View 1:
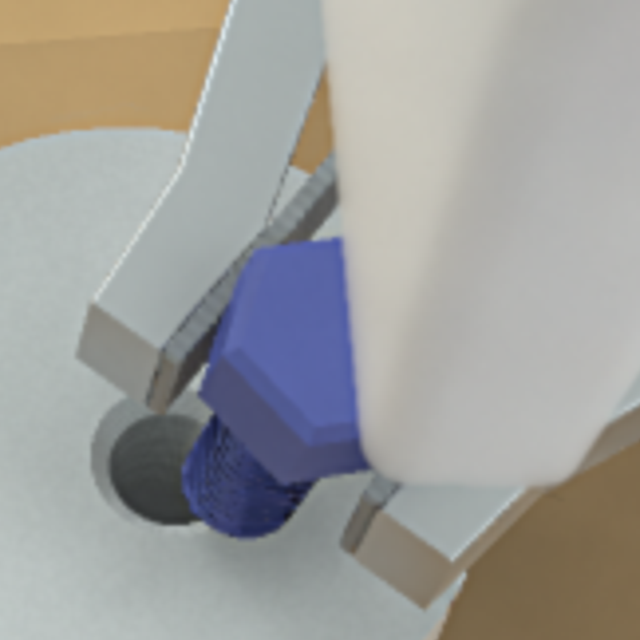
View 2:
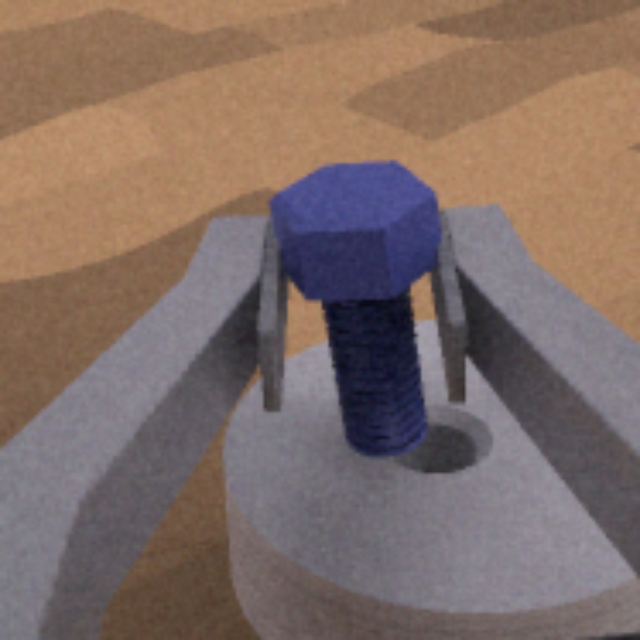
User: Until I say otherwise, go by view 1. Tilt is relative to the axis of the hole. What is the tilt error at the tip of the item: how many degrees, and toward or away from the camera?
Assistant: 3° away from the camera

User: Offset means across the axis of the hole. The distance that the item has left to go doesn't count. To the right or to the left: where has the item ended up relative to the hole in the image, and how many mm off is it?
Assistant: To the right, 7 mm

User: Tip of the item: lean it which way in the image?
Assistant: Right

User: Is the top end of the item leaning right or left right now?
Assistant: Right

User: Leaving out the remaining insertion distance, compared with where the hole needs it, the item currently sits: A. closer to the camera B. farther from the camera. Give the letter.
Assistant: A

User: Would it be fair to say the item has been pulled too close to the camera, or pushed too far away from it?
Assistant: pulled
